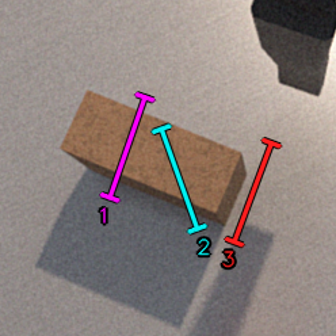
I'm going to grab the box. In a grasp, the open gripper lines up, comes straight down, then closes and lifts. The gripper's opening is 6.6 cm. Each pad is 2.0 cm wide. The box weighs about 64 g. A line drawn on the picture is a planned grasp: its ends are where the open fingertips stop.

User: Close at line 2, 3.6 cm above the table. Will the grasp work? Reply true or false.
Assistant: false
